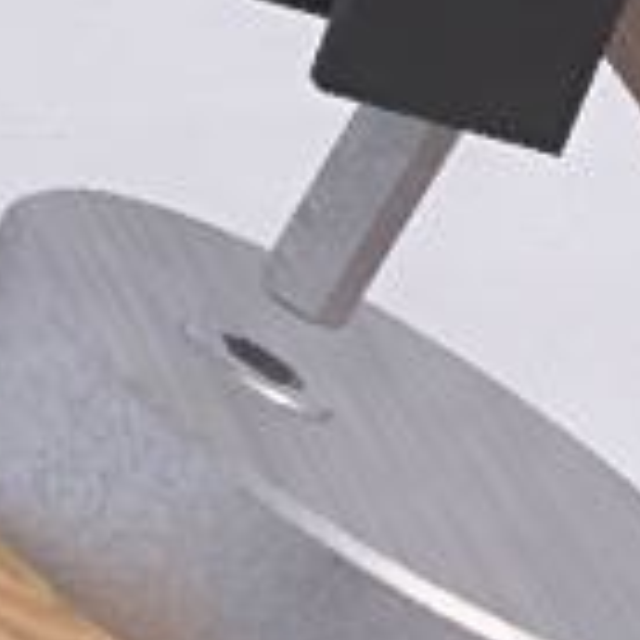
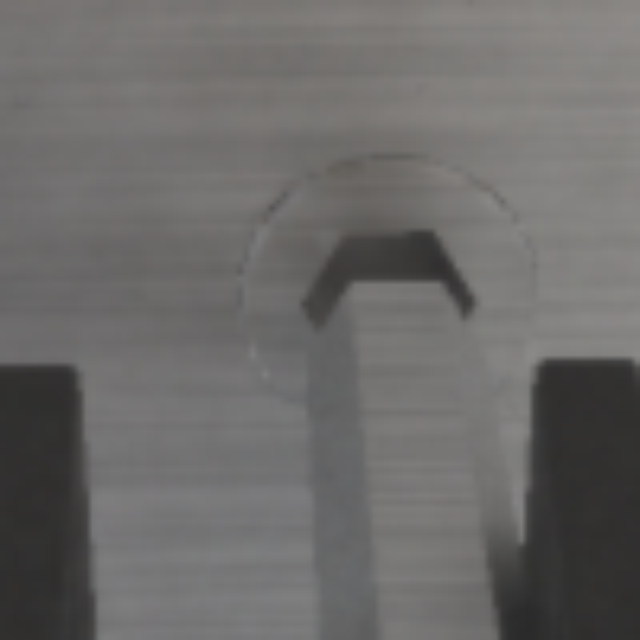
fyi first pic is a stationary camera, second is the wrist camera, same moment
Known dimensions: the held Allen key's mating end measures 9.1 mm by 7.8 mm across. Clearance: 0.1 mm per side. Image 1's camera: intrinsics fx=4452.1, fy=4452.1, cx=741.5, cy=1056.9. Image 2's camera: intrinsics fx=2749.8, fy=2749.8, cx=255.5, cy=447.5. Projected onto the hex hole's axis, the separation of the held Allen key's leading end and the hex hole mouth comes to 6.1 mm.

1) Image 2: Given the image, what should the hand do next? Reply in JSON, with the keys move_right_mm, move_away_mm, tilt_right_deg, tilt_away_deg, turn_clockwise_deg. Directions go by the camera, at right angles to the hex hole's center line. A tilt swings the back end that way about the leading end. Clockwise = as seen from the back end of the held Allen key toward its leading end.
{"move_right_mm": 0.0, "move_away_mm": 0.0, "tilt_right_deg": 0, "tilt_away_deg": 0, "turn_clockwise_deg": 0}
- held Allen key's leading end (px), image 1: [297, 305]
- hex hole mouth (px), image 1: [262, 361]
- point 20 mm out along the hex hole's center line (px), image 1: [378, 172]
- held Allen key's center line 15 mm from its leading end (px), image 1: [384, 162]
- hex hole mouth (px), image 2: [388, 303]
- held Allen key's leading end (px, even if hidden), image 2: [395, 349]
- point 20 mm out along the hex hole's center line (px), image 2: [410, 470]
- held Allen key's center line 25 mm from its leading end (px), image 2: [422, 585]
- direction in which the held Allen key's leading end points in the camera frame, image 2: [0.00, -0.43, 0.90]
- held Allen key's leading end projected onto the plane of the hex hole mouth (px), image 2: [388, 303]
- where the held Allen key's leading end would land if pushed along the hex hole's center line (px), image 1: [263, 361]
